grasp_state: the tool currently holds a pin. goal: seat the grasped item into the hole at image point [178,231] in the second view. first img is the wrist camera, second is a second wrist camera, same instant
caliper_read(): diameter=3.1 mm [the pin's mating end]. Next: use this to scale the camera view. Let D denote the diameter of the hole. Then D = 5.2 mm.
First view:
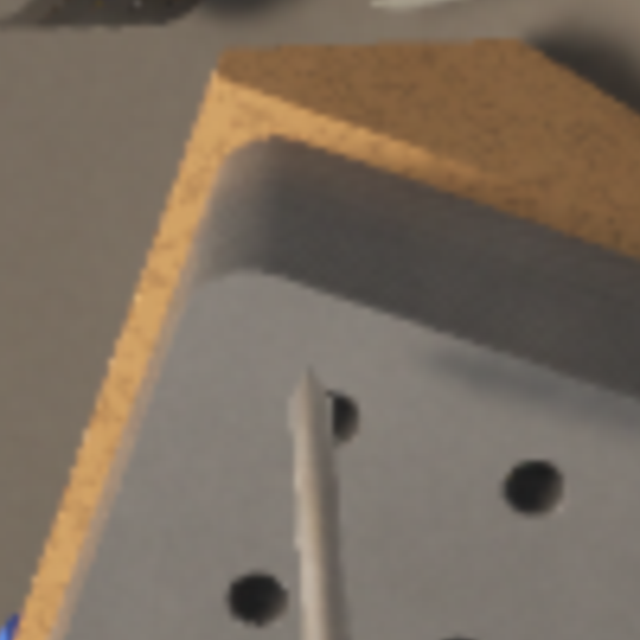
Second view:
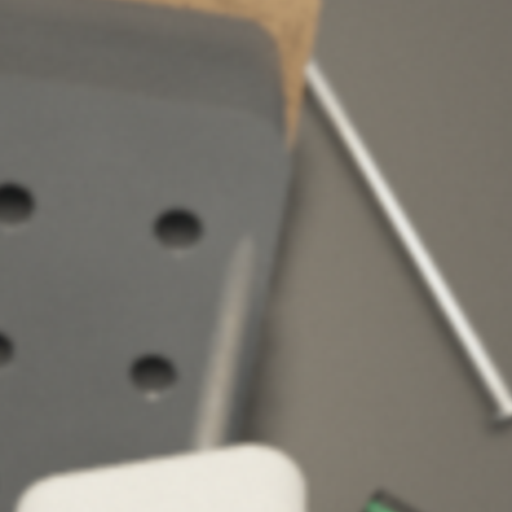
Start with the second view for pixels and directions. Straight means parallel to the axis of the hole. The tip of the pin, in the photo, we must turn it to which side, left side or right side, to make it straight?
left
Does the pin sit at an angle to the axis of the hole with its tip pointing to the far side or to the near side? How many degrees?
6.5 degrees to the near side
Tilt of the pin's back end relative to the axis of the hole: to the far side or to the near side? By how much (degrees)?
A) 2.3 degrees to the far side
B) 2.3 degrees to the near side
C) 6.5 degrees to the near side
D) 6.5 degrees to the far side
D
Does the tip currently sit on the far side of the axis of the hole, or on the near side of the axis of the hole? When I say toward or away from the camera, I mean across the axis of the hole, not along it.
near side
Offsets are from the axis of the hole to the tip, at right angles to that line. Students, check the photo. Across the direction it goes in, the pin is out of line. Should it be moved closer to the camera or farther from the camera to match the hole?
Farther
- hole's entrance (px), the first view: [329, 420]
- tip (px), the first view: [309, 369]
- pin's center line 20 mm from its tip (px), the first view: [319, 519]
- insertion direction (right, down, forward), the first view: [-0.01, -0.41, 0.91]
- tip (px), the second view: [248, 236]
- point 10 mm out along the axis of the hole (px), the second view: [176, 273]
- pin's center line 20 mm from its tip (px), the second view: [226, 346]
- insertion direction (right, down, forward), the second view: [-0.02, -0.41, 0.91]
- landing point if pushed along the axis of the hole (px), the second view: [247, 209]
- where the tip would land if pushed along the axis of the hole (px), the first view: [313, 334]
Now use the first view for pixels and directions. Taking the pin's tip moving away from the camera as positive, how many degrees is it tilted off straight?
-7.0°
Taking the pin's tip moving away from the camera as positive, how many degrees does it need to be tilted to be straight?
7.0°
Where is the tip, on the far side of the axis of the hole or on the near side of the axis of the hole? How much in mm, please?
7.6 mm to the near side
